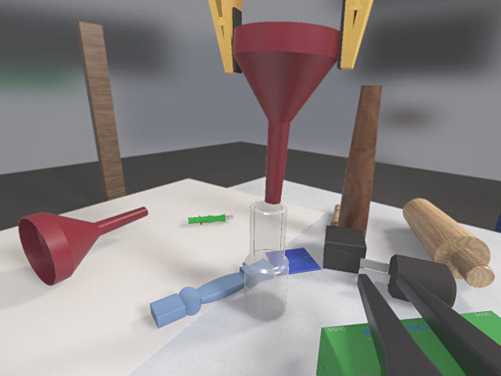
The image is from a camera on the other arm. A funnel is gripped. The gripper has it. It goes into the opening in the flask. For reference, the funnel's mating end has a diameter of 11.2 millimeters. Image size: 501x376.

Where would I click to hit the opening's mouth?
[268, 206]
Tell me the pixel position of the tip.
[272, 201]
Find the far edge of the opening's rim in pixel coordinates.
[268, 201]
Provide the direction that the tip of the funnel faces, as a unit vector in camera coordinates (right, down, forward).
[-0.05, 0.93, 0.35]
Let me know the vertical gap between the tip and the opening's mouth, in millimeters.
0.6 mm
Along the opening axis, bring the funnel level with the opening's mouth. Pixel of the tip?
[272, 202]
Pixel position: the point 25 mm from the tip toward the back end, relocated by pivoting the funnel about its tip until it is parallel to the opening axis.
[274, 156]
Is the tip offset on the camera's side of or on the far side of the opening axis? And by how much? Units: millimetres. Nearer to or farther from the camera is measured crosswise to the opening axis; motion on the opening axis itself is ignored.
Far side, 6.4 mm
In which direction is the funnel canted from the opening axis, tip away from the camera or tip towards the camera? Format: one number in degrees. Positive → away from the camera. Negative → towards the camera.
2.0
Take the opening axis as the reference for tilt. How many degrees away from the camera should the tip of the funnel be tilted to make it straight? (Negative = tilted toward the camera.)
-2.0°
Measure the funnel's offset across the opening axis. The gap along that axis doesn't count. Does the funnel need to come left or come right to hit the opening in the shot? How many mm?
Left, 2.1 mm
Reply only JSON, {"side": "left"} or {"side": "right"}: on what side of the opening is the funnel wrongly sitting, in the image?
{"side": "right"}
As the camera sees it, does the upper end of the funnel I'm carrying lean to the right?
Yes
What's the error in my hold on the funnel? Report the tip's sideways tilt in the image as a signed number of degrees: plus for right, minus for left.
-2.4°
